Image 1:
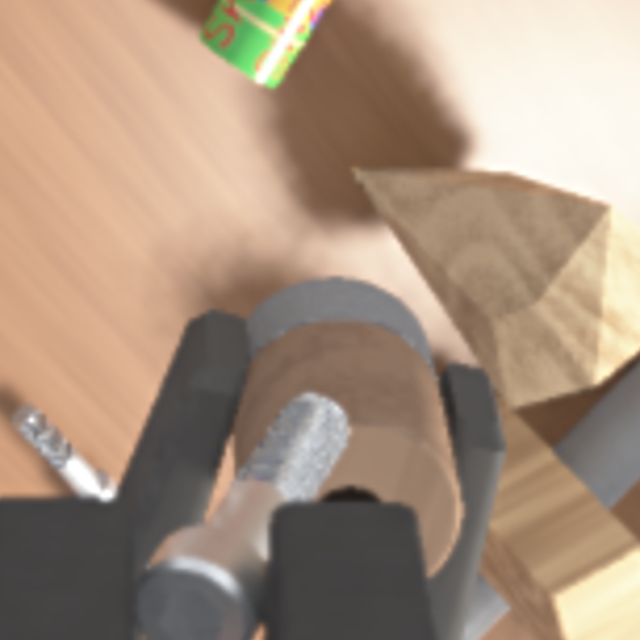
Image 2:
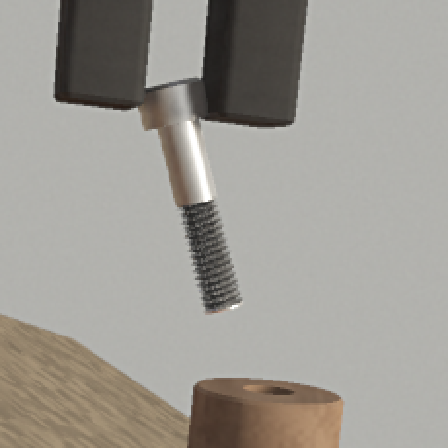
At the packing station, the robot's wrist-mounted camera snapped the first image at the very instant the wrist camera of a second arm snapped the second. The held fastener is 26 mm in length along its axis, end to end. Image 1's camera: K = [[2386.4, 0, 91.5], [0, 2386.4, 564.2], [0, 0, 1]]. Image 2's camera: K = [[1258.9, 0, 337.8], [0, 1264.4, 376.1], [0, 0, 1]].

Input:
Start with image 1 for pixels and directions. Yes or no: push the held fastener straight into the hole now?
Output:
No. Tilt the held fastener's rear end 19° right and 4° away from the camera, pivoting on its tip. Shift the held fastener 1.6 mm right and 12.2 mm away from the camera. Then slide it straight in.
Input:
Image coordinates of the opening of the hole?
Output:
[349, 518]
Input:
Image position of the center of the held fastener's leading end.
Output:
[314, 425]
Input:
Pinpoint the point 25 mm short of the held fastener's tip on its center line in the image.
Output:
[195, 611]
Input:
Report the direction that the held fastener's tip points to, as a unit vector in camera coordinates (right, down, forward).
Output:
[0.36, -0.49, 0.80]
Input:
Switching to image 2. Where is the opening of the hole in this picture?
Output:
[269, 390]
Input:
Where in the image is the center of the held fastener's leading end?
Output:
[223, 308]
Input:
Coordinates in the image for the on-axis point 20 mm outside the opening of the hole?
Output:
[288, 205]
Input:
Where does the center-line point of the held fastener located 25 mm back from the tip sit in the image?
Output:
[170, 92]
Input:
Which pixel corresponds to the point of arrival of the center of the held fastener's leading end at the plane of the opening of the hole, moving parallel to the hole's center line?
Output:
[217, 370]
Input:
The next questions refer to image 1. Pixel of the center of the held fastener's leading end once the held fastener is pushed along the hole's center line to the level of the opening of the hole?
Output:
[309, 375]
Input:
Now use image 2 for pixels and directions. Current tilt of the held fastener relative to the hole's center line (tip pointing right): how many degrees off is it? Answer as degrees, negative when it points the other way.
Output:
19
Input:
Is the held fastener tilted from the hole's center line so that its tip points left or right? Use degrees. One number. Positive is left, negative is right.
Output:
-19
